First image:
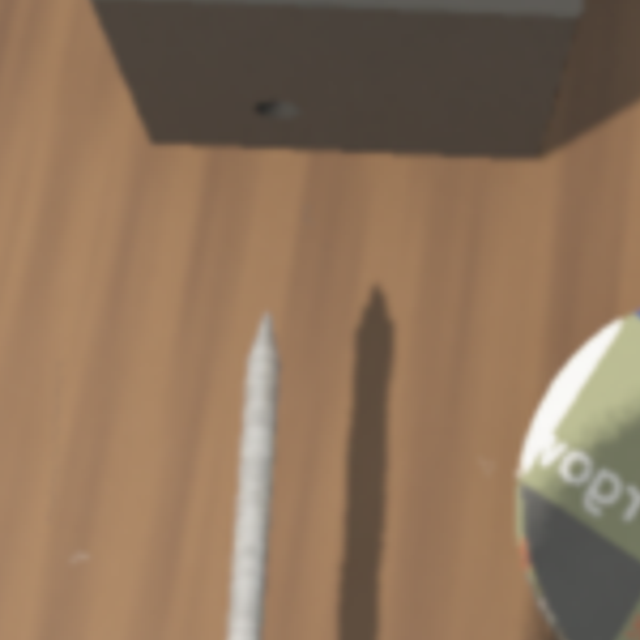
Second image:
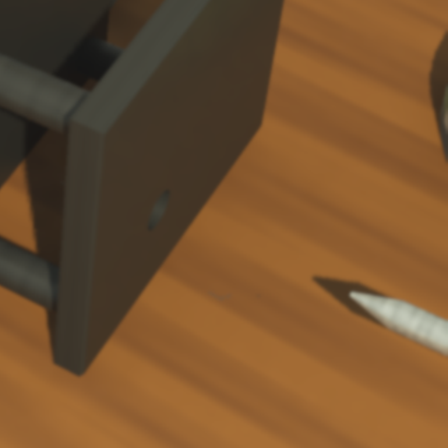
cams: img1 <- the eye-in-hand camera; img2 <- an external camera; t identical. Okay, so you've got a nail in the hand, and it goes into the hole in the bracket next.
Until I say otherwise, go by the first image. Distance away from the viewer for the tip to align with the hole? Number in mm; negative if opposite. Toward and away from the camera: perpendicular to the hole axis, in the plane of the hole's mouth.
0.1
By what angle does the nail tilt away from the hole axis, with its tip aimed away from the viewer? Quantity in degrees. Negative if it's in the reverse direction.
0
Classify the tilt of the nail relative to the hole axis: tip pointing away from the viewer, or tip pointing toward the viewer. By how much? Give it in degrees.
0°
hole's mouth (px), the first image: (277, 109)
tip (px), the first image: (267, 314)
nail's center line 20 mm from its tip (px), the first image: (253, 512)
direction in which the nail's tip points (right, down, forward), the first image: [0.05, -0.95, 0.31]
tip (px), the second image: (350, 294)
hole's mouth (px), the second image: (158, 210)
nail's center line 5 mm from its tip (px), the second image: (395, 314)
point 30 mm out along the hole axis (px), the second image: (418, 329)
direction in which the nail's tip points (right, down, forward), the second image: [-0.81, -0.40, 0.43]
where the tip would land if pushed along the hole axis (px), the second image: (161, 206)
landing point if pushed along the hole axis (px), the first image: (282, 109)
